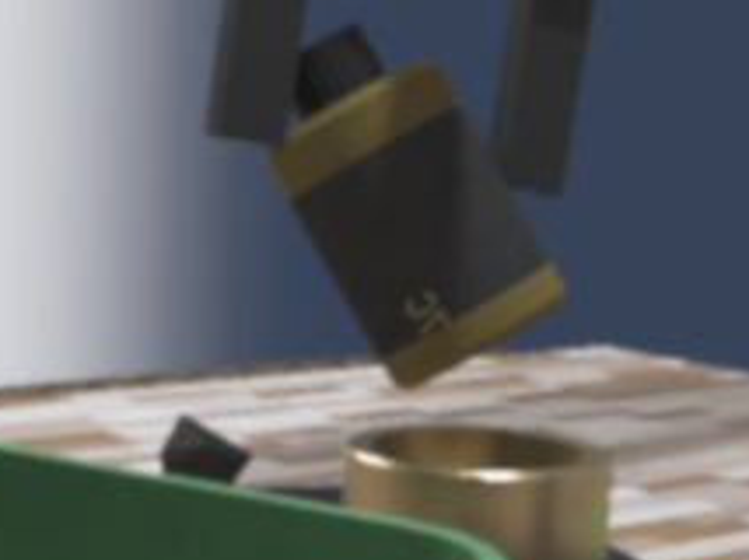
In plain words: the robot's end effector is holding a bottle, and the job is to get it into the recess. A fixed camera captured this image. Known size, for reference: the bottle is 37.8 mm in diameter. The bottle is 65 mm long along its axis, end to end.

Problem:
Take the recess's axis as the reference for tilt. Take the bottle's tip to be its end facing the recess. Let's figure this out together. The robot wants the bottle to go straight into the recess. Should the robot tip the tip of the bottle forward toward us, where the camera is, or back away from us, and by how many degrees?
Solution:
Back away from us, 4 degrees.

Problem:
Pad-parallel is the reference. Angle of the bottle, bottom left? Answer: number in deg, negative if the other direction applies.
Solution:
-36

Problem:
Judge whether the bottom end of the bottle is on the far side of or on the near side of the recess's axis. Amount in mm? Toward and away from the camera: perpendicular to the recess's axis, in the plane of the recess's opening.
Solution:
Hard to tell from this view: probably between 10 mm to the near side and 6 mm to the far side. A closer look or another angle would help.

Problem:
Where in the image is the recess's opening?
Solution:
(479, 448)

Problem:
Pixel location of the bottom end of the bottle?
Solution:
(484, 346)

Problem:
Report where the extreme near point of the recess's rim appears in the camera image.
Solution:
(478, 469)

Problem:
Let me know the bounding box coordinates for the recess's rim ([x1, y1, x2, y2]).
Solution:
[371, 428, 587, 469]

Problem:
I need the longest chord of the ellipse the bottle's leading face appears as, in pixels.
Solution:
175 px

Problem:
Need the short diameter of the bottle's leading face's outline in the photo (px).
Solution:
10 px

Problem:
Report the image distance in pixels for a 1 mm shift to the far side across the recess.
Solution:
0.9

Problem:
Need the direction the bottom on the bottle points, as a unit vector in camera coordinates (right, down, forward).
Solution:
[0.49, 0.86, 0.13]

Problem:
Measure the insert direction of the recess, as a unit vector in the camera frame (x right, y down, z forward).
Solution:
[-0.06, 0.98, 0.20]

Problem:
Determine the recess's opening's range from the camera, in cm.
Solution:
43.4 cm

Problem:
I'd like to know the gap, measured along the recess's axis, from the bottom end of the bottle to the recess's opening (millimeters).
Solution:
20 mm

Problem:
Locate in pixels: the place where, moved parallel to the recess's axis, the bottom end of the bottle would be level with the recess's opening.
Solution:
(478, 448)

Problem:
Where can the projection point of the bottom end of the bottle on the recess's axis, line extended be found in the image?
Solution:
(484, 346)

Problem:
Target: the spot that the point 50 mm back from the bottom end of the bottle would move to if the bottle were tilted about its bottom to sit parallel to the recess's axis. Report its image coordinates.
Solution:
(498, 82)
